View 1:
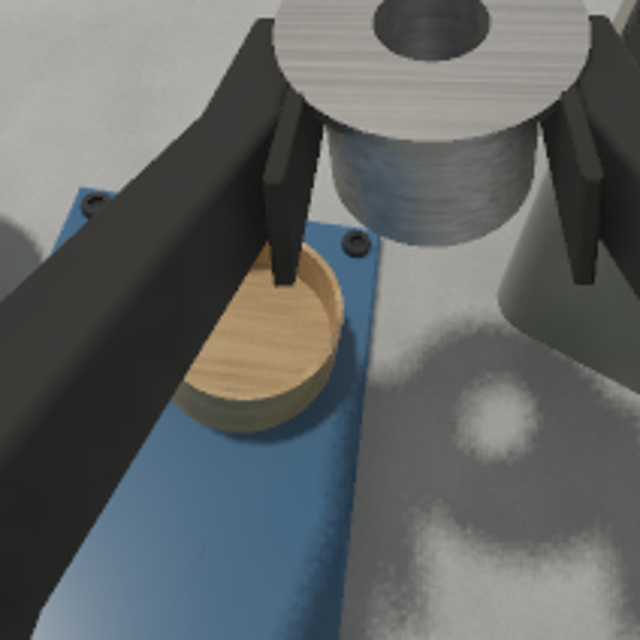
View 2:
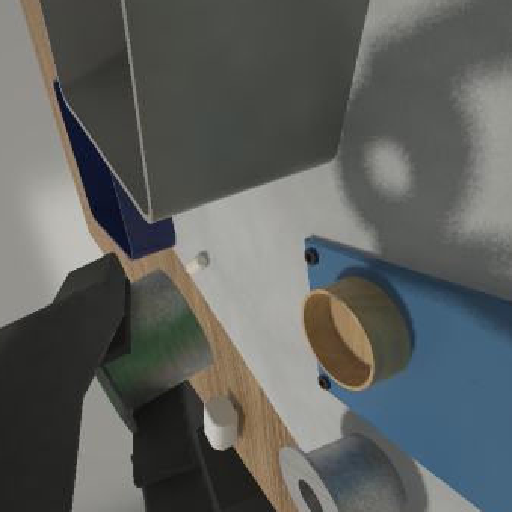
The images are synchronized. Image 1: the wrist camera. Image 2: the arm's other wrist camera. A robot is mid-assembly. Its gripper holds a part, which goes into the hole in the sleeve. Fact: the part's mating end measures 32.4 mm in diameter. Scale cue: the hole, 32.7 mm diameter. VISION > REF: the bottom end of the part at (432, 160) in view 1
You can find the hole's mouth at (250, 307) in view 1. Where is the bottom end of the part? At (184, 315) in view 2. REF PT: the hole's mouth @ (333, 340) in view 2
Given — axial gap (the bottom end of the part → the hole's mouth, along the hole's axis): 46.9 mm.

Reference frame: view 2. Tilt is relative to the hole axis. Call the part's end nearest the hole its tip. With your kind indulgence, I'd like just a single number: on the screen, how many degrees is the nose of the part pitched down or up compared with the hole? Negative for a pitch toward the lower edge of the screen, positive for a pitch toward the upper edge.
+9°
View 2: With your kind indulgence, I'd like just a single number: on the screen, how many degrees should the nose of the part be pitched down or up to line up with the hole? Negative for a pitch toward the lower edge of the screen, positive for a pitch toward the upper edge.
-9°
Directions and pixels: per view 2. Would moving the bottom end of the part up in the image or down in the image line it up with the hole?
Down
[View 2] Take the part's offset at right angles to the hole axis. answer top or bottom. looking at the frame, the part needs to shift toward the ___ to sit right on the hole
bottom
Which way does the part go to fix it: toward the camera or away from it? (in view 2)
Away from the camera, 12.6 mm.
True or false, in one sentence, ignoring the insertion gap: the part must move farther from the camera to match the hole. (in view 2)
True, it must move farther from the camera.
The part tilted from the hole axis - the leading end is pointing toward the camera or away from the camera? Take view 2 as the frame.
Toward
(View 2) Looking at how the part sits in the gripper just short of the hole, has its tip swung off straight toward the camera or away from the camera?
Its tip has swung 5° toward the camera.
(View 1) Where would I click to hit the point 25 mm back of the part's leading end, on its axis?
(431, 45)
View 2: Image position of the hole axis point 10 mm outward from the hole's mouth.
(307, 350)
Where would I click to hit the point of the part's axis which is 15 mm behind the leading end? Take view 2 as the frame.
(140, 341)
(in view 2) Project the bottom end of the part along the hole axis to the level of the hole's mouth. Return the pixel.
(322, 264)
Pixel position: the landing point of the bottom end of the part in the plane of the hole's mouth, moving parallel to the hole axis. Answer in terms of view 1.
(389, 316)
